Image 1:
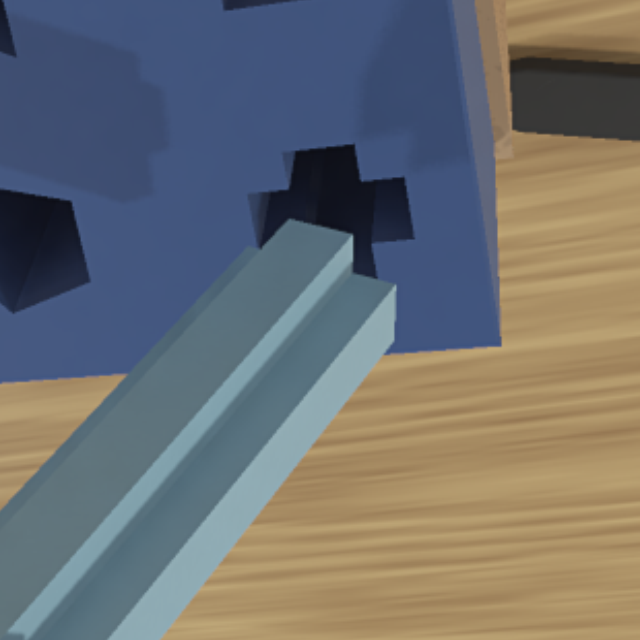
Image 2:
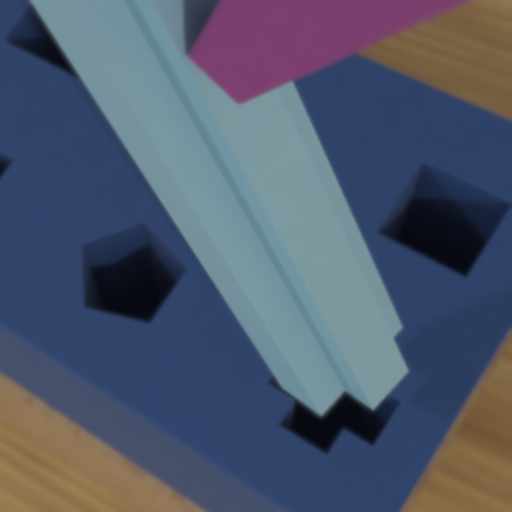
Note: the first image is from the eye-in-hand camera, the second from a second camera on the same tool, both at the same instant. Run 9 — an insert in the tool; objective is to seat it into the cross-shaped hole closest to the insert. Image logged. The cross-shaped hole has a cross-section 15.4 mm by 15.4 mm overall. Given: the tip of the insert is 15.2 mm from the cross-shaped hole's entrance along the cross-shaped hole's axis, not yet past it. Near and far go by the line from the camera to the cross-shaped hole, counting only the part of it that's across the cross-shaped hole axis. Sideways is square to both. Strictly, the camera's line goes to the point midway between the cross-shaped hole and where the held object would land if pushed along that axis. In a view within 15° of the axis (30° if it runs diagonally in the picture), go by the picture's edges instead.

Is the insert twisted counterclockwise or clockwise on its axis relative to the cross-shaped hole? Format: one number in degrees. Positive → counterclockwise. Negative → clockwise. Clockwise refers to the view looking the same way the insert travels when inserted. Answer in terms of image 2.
-10.2
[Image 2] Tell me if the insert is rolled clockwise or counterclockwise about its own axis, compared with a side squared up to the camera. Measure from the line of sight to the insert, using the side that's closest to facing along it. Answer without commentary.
counterclockwise
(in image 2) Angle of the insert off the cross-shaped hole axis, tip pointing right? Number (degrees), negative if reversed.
+20.5
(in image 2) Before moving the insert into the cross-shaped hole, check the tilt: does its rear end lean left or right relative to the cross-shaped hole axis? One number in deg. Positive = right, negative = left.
-20.5
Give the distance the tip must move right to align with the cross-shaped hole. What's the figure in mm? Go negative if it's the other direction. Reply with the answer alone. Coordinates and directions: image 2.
+0.1
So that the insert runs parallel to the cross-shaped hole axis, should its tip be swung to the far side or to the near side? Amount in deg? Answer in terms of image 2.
far side, 6.0°
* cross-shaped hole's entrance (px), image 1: (330, 216)
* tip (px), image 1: (320, 292)
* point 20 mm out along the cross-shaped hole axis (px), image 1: (317, 319)
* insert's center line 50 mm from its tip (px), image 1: (39, 619)
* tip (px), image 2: (341, 358)
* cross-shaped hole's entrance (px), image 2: (332, 392)
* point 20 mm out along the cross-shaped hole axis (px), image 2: (345, 346)
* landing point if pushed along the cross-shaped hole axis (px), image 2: (332, 391)
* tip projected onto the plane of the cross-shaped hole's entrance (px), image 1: (329, 216)
